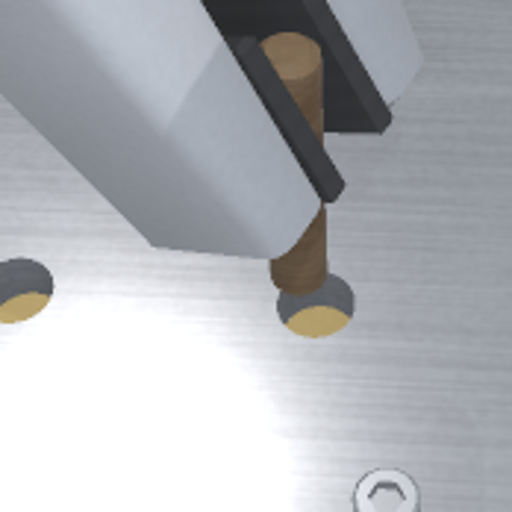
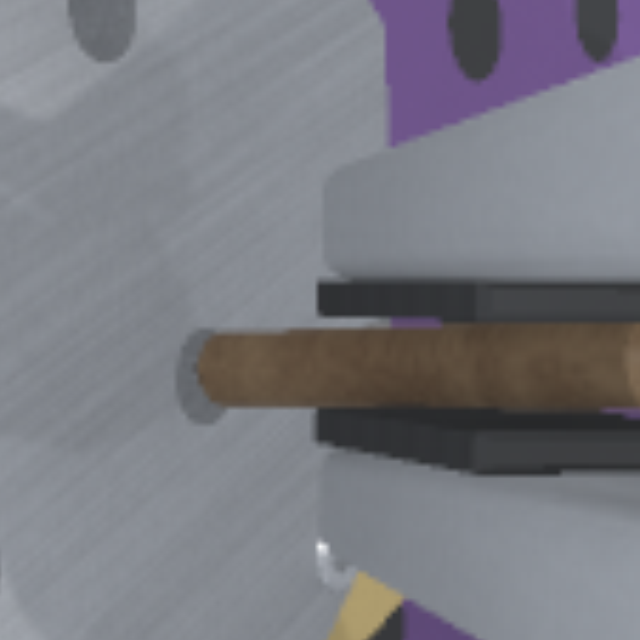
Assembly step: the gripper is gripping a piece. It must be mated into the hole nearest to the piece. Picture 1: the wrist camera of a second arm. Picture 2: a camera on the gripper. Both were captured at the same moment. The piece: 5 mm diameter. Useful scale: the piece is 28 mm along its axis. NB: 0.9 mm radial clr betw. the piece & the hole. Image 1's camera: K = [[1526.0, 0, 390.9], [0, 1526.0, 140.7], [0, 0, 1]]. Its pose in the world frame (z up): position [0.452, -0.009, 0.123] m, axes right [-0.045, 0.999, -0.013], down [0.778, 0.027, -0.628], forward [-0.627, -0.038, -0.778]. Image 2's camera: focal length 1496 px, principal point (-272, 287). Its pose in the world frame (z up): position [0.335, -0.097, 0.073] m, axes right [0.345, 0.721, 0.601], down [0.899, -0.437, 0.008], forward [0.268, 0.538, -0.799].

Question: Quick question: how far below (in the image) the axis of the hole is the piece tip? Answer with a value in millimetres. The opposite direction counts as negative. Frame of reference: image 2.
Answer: -1
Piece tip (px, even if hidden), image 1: (299, 278)
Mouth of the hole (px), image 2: (206, 376)
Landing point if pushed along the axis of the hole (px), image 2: (188, 368)
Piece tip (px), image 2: (211, 369)
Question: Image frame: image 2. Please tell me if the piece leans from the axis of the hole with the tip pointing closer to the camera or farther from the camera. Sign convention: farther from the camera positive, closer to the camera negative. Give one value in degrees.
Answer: +1
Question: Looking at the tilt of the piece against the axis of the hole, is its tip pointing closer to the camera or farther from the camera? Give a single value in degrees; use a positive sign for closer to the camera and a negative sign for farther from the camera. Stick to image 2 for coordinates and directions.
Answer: -1
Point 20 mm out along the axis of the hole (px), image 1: (302, 162)
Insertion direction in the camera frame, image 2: [-0.60, -0.01, 0.80]
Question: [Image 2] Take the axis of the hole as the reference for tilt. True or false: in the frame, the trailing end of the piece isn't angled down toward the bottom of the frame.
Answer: True
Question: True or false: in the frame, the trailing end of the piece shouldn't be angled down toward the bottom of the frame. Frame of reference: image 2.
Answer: False
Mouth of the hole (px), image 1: (316, 304)
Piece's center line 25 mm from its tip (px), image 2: (605, 364)
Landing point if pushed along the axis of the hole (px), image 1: (300, 289)
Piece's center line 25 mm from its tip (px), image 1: (288, 75)
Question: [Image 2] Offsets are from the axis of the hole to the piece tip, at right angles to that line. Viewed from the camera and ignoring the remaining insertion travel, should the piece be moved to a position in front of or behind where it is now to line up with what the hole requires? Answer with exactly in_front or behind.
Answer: behind
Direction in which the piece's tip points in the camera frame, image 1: [-0.01, 0.67, 0.74]
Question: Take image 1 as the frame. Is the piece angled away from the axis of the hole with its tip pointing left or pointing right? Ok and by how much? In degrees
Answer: Left, 2°
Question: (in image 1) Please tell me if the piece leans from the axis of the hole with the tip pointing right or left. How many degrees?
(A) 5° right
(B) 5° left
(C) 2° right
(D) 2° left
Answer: D
